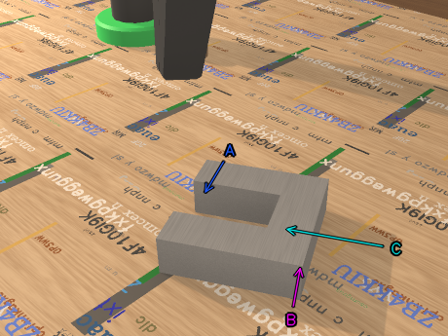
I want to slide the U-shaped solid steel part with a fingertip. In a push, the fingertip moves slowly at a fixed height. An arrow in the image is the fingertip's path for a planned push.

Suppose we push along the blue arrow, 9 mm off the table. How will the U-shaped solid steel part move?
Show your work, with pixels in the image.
The push goes from (223, 161) to (205, 191).
In the image, it goes mostly down.
The center of mass is at (256, 224).
The push's line passes left of the center of mass.
Pushing down, left of the center of mass, turns it counterclockwise.
Answer: It slides, and turns counterclockwise by about 15° (seen from above).
